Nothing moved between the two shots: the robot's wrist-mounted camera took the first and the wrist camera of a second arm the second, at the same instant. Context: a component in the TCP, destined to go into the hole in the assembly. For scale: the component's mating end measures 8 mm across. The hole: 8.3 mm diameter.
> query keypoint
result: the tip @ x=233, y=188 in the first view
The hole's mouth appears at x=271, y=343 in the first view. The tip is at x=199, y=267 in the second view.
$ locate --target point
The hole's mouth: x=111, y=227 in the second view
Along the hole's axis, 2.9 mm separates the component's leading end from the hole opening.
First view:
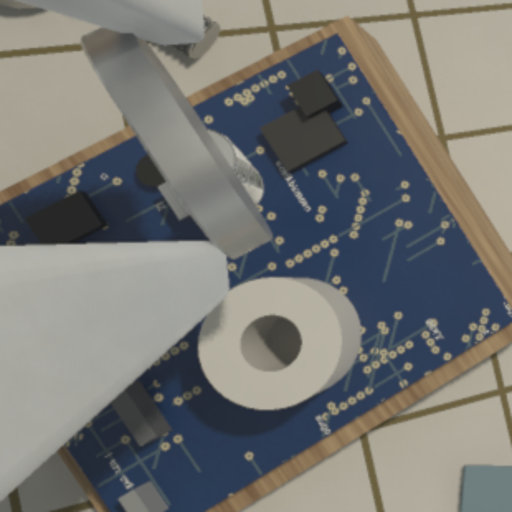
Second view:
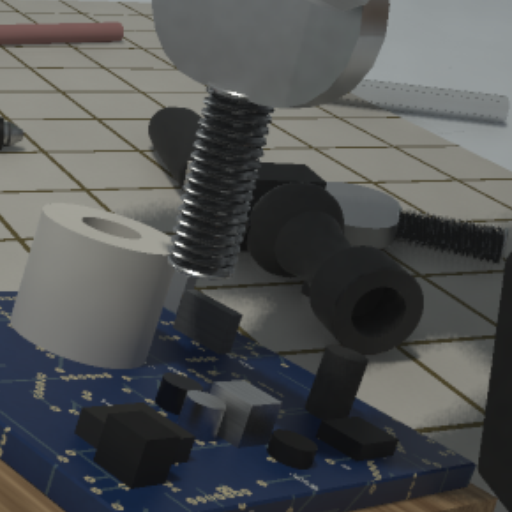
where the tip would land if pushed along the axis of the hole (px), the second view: x=192, y=290
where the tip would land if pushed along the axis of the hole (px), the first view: x=240, y=190
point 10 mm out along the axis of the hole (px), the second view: x=133, y=156
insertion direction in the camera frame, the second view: [-0.26, 0.94, 0.22]
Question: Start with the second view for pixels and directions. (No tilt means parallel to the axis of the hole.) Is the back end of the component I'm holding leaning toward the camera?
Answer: Yes.
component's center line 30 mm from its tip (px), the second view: x=261, y=12
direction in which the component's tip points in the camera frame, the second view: [-0.16, 0.94, 0.31]
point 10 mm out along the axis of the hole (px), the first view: x=250, y=348
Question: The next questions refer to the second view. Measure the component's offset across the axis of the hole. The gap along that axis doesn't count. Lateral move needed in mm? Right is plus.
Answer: -12 mm
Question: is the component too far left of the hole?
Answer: no
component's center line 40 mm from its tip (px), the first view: x=159, y=122
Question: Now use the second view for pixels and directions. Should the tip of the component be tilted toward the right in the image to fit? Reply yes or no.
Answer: no
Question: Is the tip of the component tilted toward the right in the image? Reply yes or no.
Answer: yes
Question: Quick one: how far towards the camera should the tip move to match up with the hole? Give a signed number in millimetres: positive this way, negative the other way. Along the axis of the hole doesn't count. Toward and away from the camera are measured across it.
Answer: -19
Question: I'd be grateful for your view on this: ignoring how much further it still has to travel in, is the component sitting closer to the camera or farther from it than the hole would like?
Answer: closer
